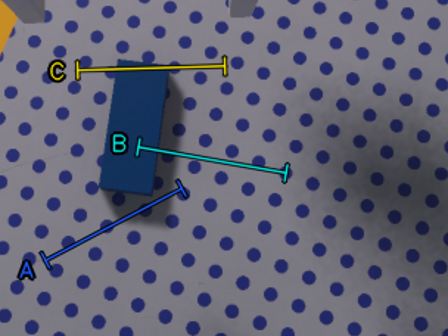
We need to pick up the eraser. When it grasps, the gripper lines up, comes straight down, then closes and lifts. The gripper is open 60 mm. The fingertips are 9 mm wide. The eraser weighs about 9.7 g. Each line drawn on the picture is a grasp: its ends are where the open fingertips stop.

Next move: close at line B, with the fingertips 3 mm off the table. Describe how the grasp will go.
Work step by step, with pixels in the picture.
Open fingertips: (138, 147) and (286, 172)
Way in: a finger hits the eraser at (133, 155).
Answer: A finger hits the eraser on the way in.
